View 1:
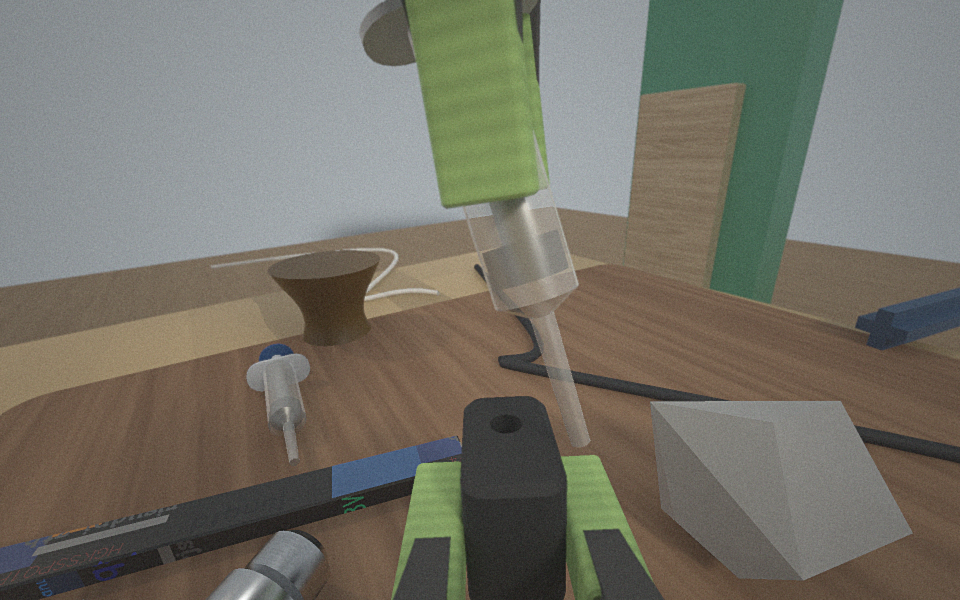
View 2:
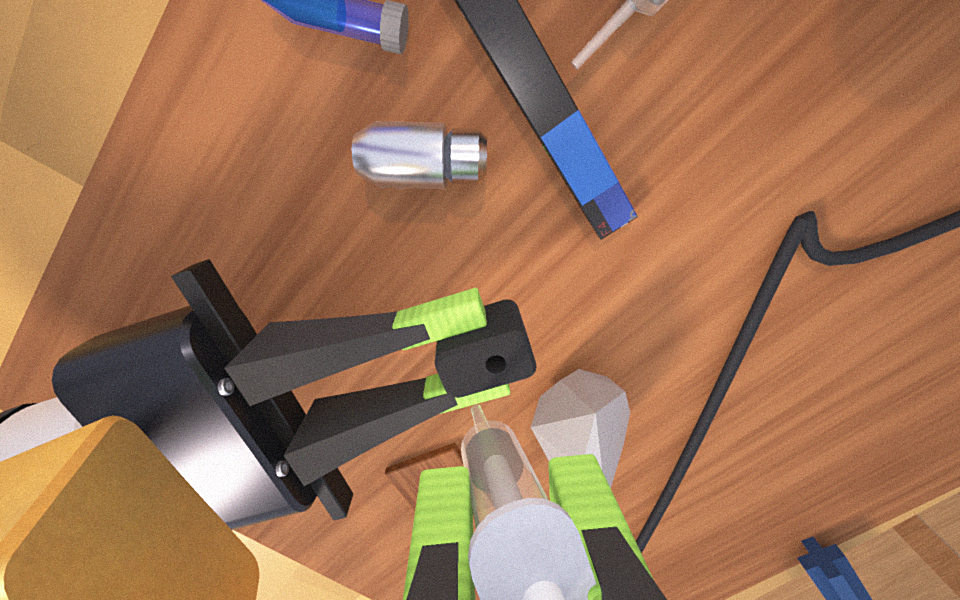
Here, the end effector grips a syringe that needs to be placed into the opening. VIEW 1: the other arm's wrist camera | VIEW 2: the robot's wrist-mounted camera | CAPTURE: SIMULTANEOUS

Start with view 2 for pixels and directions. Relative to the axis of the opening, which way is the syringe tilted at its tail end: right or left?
right
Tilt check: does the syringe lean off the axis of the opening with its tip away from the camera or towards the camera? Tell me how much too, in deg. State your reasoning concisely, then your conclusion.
If it were straight, the syringe would be seen about 38° from end-on
It's seen about 22° from end-on
Its tail end leans 38 - 22 = 16° towards the camera, so its tip points away from the camera
=> 16 degrees away
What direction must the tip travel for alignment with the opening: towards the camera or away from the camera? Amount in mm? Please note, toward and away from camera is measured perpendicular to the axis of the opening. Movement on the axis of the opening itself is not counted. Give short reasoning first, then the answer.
View 2: tip at [476, 409], opening at [495, 364]
View 1: tip at [580, 442], opening at [505, 423]
Let g be the gap along the axis, d the offset away from view 2's camera, and s the offset to the right in view 2
s ≈ -7.1 mm
In view 2 it looks 12.2 mm out along the axis: 0.54 g + 0.84 d + 0.05 s = 12.2
In view 1 it looks -3.1 mm out along the axis: 0.84 g - 0.09 d + 0.54 s = -3.1
Solving: g = 2.3 mm, d = 13.5 mm
=> 13.5 mm towards
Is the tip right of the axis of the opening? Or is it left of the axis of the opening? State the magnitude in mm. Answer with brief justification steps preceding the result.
Tip at [476, 409], opening at [495, 364]
Gap along the axis ≈ 2.3 mm
Pushed straight in, it lands at [475, 404]
Its miss has a component of 24.1 px left
Scale that way ≈ 3.38 px/mm
Offset = 24.1 / 3.38 = 7.1 mm
=> 7.1 mm left
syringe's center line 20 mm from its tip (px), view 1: [545, 326]
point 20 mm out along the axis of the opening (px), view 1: [502, 323]
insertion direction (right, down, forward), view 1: [0.05, 0.96, 0.28]
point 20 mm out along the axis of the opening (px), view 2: [502, 408]
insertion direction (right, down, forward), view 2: [-0.05, -0.39, 0.92]
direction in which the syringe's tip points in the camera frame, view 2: [-0.14, -0.10, 0.99]
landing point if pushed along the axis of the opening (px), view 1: [580, 454]
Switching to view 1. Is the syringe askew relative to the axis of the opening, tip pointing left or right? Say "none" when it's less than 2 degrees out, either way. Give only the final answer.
right
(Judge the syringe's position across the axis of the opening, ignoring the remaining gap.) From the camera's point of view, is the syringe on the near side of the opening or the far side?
The near side.
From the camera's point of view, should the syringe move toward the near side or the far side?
Toward the far side.
